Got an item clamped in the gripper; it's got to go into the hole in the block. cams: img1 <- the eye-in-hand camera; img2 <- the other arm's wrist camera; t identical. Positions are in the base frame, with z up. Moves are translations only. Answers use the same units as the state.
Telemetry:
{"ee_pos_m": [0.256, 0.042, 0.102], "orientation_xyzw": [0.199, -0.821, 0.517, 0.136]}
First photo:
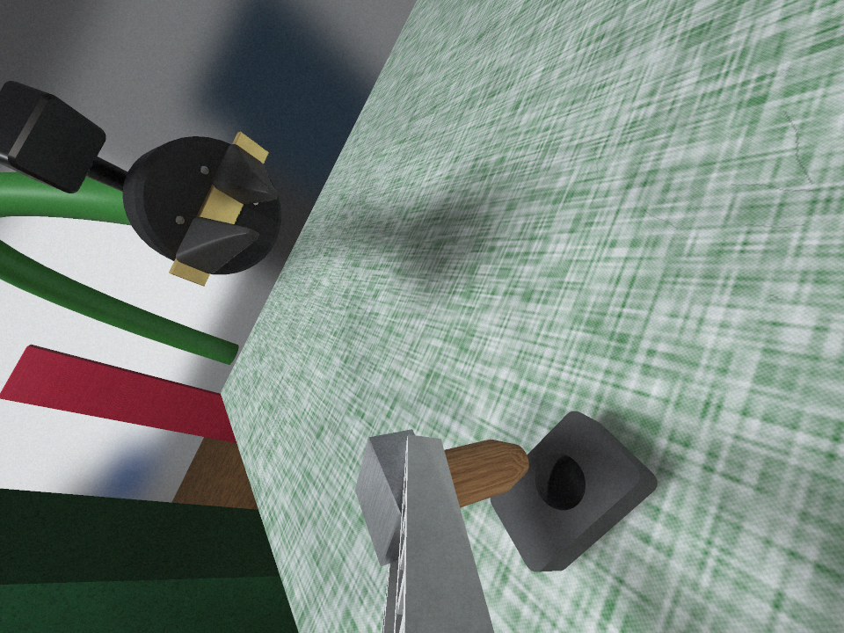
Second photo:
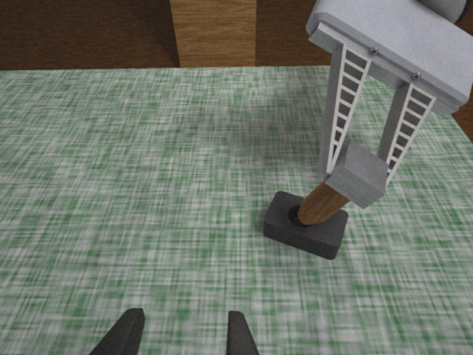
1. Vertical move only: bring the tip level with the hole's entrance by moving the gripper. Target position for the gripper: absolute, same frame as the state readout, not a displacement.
[0.256, 0.042, 0.088]
